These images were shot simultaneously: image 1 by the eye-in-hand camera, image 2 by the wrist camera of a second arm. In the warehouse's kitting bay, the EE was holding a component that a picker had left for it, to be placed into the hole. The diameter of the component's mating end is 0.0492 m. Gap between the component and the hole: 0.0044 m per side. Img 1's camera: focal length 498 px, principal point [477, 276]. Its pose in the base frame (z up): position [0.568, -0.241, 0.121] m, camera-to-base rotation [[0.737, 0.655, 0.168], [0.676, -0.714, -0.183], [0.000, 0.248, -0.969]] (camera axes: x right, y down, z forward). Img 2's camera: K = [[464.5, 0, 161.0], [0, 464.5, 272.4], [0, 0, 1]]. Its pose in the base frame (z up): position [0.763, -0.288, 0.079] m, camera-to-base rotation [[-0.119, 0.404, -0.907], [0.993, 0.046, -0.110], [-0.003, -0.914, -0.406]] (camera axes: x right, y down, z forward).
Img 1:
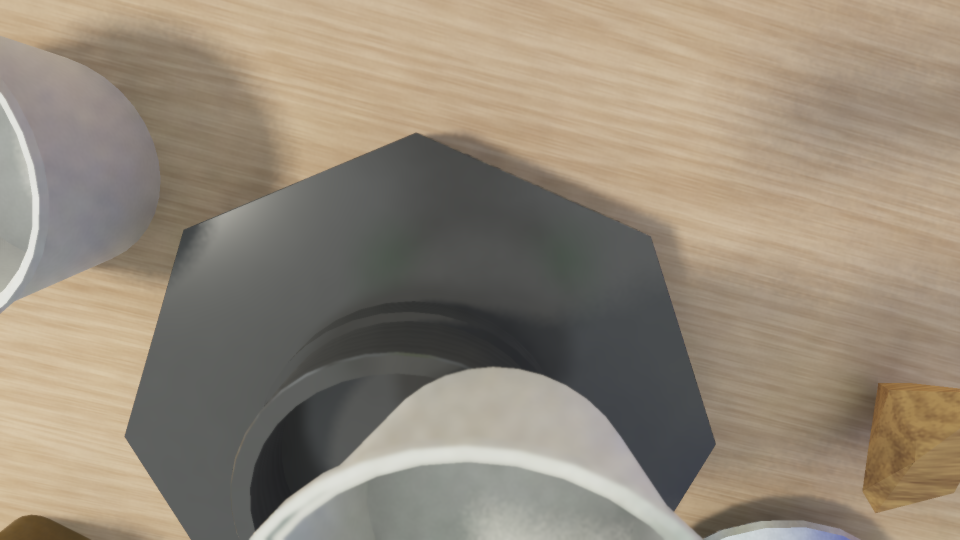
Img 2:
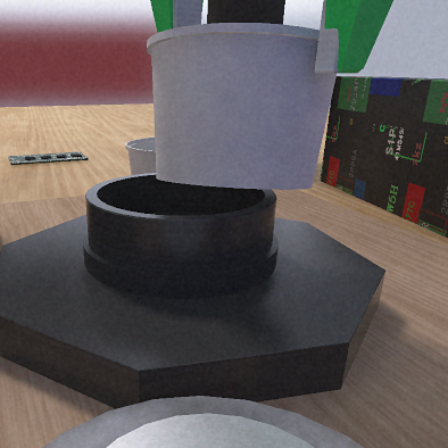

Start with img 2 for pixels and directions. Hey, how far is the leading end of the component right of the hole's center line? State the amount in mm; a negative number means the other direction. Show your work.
Leading end at [232, 181], hole at [180, 191]
Gap along the axis ≈ 5.8 mm
Pushed straight in, it lands at [231, 199]
Its miss has a component of 51.4 px right
Scale that way ≈ 2.96 px/mm
Offset = 51.4 / 2.96 = 17.4 mm
So: 17.4
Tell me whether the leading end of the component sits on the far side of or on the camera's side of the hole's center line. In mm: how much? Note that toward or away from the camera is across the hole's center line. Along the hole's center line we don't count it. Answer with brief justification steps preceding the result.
Img 2: leading end at [232, 181], hole at [180, 191]
Img 1: leading end at [498, 501], hole at [401, 512]
Let g be the gap along the axis, d the offset away from img 2's camera, and s the offset to the right in img 2
s ≈ 17.3 mm
In img 2 it looks 3.1 mm out along the axis: 0.97 g + 0.24 d - 0.01 s = 3.1
In img 1 it looks 16.4 mm across the axis (right is positive): -0.88 d + 0.48 s = 16.4
Solving: g = 5.7 mm, d = -9.2 mm
So: 9.2 mm to the camera's side
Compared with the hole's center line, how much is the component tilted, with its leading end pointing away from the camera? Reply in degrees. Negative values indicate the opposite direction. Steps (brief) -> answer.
If it were straight, the component would be seen about 77° from end-on
It's seen about 86° from end-on
Its rear end leans 86 - 77 = 9° away from the camera, so its leading end points towards the camera
So: -9
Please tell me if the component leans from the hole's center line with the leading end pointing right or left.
Left
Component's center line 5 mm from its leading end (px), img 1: [496, 518]
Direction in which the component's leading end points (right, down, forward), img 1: [0.09, -0.12, 0.99]
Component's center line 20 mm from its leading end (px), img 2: [238, 116]
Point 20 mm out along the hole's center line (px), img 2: [181, 132]
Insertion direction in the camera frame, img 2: [0.00, 0.91, 0.41]
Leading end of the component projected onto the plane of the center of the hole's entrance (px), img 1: [496, 480]
